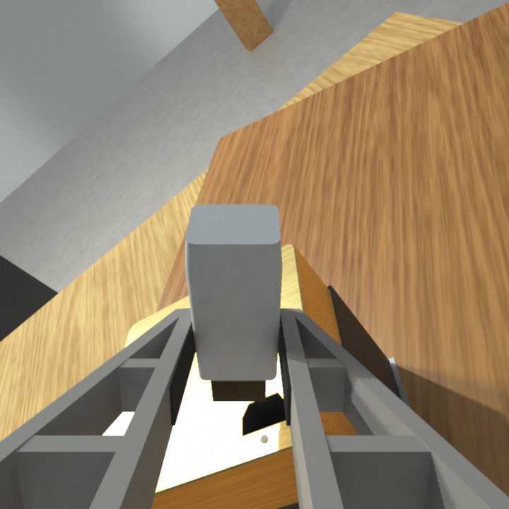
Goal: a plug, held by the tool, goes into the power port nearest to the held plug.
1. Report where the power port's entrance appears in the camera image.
x=263, y=413
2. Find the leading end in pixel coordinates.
x=239, y=387
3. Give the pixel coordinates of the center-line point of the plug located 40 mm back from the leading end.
x=235, y=260
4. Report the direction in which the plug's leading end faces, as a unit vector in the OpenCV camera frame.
[0.00, 0.78, 0.62]
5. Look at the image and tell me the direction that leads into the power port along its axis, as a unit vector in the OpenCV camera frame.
[0.56, 0.64, 0.53]
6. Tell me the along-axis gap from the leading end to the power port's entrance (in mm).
11 mm
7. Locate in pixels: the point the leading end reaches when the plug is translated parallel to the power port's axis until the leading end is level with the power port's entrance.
x=264, y=408
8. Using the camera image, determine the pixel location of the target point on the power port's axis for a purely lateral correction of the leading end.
x=238, y=392
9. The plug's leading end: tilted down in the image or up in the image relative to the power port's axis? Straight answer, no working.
Down
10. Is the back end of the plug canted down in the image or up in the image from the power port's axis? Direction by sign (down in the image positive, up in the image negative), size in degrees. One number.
-25.4
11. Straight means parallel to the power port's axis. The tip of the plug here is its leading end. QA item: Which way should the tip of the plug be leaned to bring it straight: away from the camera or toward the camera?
The tip should be leaned 23.3° toward the camera.
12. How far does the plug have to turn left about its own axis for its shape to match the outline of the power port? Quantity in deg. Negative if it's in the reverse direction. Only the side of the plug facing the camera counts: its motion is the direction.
-0.8
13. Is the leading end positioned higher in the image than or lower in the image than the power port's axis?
Higher
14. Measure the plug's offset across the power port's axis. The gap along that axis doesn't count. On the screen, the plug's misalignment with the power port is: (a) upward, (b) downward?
(a) upward
